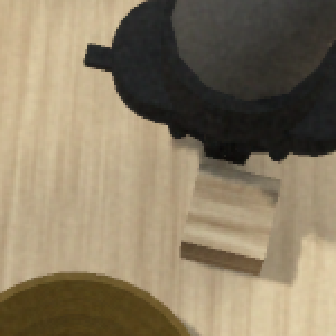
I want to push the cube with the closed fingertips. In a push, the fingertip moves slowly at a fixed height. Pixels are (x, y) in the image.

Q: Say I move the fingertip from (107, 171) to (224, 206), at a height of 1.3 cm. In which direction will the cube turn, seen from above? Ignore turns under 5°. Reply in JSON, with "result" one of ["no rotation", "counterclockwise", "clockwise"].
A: {"result": "clockwise"}
